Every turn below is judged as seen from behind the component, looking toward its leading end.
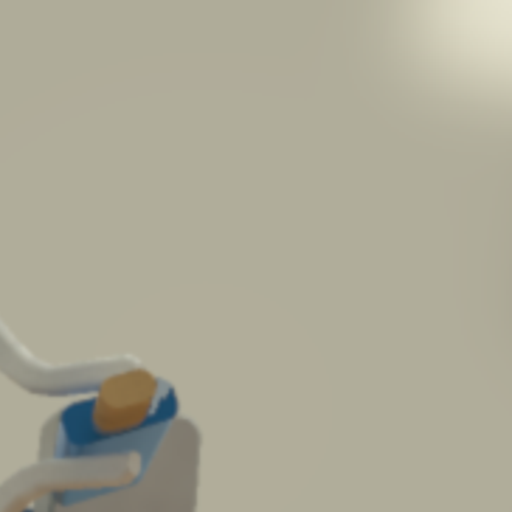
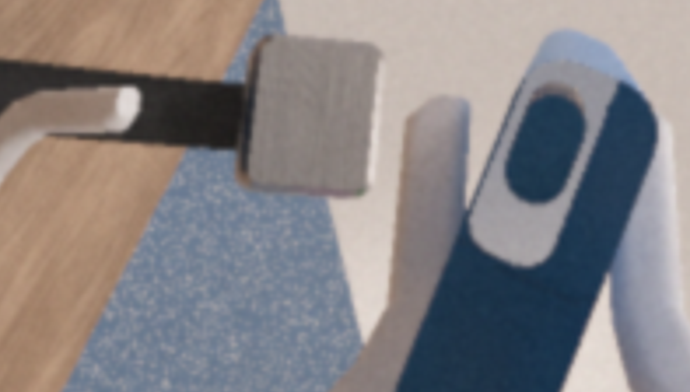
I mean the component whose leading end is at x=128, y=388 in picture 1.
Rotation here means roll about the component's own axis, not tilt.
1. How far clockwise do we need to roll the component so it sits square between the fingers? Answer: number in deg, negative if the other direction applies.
-21.6
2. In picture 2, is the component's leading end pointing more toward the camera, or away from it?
Away
